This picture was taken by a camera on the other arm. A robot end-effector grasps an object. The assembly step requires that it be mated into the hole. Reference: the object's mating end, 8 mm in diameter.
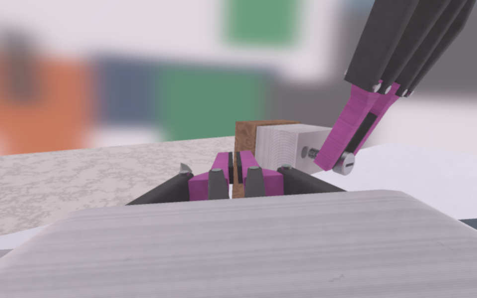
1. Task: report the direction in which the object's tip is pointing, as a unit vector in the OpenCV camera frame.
[-0.64, -0.26, 0.73]
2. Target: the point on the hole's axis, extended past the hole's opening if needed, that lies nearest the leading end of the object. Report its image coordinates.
(308, 153)
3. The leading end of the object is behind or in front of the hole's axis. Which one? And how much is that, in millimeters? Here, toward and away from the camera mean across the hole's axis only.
Behind, 3.5 mm
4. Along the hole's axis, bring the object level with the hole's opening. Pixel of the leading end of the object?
(307, 151)
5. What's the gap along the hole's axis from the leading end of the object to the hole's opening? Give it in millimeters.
2.6 mm
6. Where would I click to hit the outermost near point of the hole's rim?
(301, 151)
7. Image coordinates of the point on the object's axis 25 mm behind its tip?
(343, 162)
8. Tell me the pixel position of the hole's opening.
(305, 152)
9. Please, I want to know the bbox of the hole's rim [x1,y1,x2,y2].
[301, 146, 308, 158]
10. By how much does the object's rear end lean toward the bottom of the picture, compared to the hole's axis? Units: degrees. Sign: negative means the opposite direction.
5
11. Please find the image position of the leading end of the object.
(311, 152)
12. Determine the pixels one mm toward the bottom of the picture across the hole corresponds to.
1.4
